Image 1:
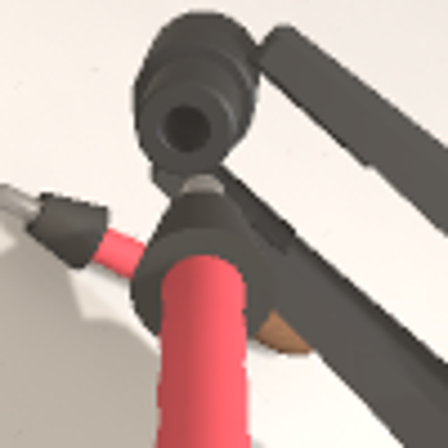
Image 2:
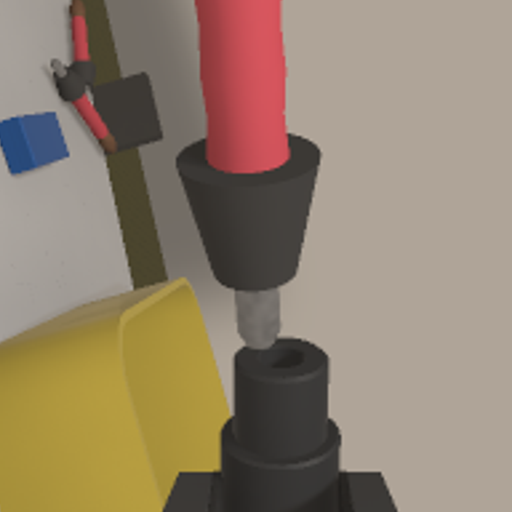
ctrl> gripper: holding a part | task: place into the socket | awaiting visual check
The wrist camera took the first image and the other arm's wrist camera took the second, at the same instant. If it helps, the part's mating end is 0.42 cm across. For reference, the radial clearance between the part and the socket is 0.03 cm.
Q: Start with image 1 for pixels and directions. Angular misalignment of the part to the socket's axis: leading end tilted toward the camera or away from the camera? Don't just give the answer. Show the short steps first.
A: If it were straight, the part would be seen about 20° from end-on
It's seen about 27° from end-on
Its back end leans 27 - 20 = 7° away from the camera, so its leading end points toward the camera
So: toward

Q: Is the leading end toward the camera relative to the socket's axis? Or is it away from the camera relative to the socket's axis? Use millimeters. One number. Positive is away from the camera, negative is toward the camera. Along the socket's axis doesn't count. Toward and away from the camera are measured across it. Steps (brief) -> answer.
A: Image 1: leading end at x=202, y=187, socket at x=184, y=129
Image 2: leading end at x=259, y=341, socket at x=281, y=356
Let g be the gap along the axis, d the offset away from image 1's camera, and s the offset to the right in image 1
s ≈ 3.1 mm
In image 1 it looks 4.8 mm out along the axis: 0.32 g + 0.95 d - 0.03 s = 4.8
In image 2 it looks 1.4 mm out along the axis: 0.89 g - 0.2 d - 0.41 s = 1.4
Solving: g = 3.9 mm, d = 3.8 mm
So: 3.8

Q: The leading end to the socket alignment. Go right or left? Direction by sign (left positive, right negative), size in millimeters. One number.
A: 3.1

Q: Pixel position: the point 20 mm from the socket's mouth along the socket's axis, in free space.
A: x=163, y=201

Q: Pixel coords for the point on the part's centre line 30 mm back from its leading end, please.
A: x=203, y=366

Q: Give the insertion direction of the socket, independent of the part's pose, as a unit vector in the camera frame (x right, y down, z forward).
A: [0.10, -0.33, 0.94]

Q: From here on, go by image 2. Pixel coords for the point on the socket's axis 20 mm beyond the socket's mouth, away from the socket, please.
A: x=283, y=166

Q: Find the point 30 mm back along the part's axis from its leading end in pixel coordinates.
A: x=240, y=25

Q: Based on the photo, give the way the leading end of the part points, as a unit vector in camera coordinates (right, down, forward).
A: [0.04, 0.86, 0.51]

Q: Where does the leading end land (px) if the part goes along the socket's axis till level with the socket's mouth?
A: x=259, y=377

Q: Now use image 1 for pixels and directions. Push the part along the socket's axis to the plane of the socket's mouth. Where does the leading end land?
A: x=206, y=173

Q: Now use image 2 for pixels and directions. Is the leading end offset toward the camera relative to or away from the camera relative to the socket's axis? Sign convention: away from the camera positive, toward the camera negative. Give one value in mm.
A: -4.5

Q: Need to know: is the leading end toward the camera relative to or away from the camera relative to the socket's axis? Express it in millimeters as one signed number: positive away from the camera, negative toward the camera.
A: -4.5
